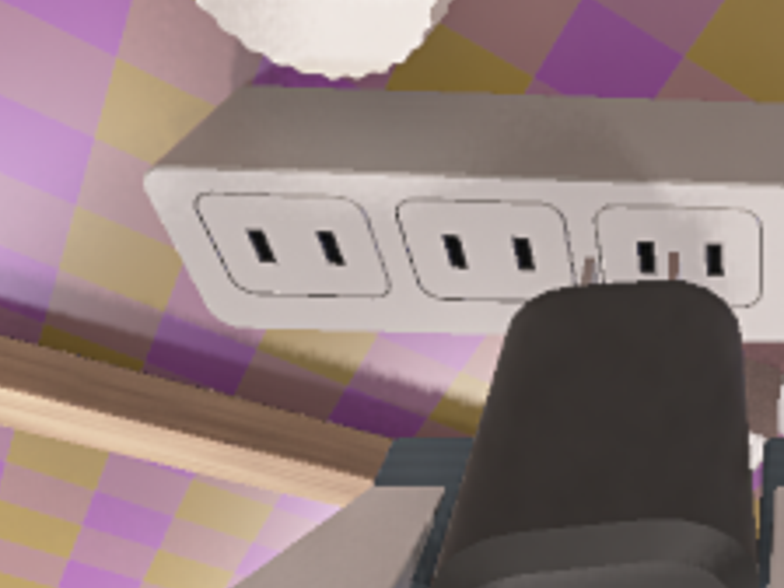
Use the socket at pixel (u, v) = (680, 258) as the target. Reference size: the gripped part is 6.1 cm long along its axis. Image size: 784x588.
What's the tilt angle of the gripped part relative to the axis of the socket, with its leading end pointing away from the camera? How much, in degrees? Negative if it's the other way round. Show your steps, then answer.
If it were straight, the gripped part would be seen about 42° from end-on
It's seen about 34° from end-on
Its tail end leans 42 - 34 = 8° towards the camera, so its leading end points away from the camera
Answer: 8

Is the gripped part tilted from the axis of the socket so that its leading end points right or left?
Left

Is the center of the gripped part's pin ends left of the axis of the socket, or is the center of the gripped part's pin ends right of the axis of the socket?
Left

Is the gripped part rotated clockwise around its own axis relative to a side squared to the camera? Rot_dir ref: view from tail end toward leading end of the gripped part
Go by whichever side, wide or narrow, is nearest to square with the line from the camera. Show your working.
Across its leading end, its midline runs from (588, 273) to (680, 267)
Square to the camera, that would run from (587, 266) to (680, 274)
So it's rolled about 11° counterclockwise
Answer: No

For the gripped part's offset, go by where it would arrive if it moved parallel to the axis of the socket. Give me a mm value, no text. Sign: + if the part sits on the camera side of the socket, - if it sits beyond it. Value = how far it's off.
15.0
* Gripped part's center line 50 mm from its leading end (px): (607, 531)
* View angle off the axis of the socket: 40°
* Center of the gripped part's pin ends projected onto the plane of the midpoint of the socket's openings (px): (655, 187)
